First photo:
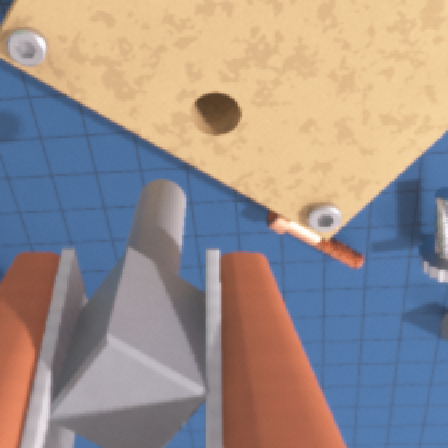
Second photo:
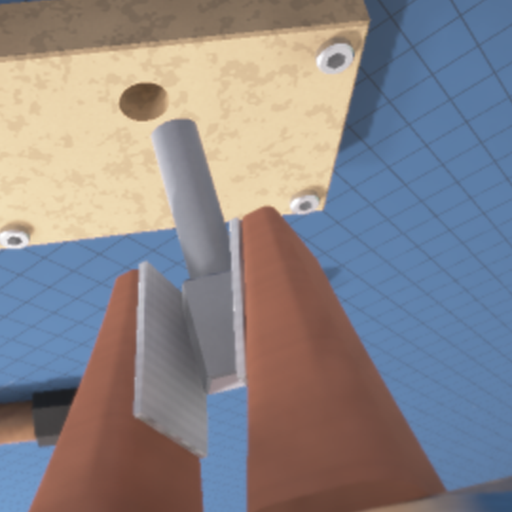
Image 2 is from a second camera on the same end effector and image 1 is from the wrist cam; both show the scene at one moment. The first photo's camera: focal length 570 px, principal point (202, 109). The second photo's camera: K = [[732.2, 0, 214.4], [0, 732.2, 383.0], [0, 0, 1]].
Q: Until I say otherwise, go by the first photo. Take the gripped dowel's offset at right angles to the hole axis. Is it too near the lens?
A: No
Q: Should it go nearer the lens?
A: Yes
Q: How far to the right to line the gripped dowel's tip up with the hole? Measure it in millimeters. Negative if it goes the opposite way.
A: 8
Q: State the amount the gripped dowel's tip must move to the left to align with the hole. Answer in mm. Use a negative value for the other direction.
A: -8
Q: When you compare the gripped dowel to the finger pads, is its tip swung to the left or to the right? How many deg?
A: Right, 1 degree
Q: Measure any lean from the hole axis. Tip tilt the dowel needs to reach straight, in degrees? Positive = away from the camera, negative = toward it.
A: -13°
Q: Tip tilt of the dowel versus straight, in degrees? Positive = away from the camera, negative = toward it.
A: +13°
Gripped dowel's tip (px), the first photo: (162, 200)
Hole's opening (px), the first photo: (215, 114)
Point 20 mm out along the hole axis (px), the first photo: (214, 184)
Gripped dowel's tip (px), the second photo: (174, 132)
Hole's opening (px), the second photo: (144, 102)
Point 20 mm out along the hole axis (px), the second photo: (158, 191)
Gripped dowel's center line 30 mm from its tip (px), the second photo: (224, 308)
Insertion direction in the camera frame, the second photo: [-0.16, -0.90, 0.40]
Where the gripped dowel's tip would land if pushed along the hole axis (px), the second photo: (160, 56)
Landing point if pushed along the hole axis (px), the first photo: (170, 142)
